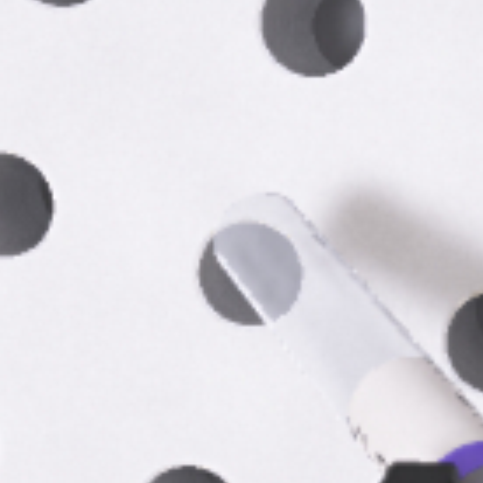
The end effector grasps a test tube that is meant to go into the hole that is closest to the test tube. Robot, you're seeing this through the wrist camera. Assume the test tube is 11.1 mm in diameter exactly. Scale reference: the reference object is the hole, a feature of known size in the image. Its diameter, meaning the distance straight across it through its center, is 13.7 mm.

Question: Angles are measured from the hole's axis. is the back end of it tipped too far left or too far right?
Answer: right
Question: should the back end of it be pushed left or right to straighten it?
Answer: left
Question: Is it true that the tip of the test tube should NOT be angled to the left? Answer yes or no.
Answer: yes
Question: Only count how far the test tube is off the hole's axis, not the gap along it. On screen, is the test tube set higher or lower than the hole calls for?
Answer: higher
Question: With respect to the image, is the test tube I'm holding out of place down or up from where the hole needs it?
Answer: up
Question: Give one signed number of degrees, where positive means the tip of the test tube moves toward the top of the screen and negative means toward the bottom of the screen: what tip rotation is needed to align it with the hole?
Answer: -20
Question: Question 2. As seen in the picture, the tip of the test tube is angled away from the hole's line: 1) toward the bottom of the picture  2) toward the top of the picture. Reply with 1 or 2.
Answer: 2
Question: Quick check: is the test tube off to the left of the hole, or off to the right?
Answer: It's off to the right.
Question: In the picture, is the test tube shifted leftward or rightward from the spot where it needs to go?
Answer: It's shifted rightward.
